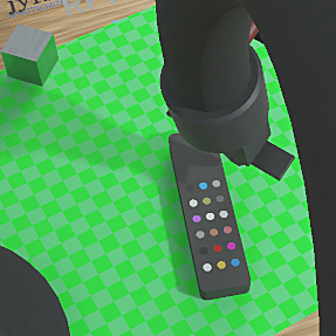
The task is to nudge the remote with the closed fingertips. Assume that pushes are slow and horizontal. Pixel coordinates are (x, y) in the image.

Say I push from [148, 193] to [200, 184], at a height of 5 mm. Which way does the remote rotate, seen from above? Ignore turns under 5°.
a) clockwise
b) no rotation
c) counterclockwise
a
